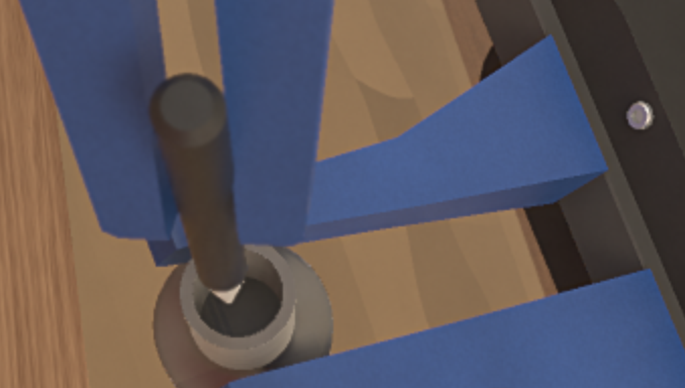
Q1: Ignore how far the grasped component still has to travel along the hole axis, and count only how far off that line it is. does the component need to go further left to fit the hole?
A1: no

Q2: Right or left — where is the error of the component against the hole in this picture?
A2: Left

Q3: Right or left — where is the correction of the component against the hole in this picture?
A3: Right

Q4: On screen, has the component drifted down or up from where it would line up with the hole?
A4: Down

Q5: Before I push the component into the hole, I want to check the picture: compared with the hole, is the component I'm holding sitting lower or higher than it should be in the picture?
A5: lower

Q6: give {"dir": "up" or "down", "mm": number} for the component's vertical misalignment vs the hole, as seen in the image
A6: {"dir": "down", "mm": 1.1}
